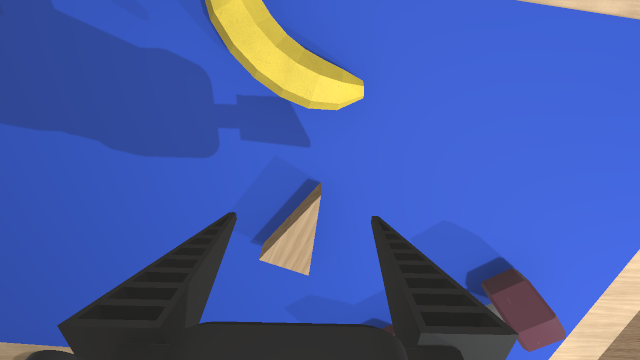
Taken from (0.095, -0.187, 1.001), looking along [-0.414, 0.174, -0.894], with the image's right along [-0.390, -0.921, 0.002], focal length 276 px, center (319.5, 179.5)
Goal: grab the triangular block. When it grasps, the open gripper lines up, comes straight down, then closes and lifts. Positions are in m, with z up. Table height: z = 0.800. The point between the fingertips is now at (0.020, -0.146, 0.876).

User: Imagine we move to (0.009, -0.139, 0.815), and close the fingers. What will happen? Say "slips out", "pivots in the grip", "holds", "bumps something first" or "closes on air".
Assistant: closes on air
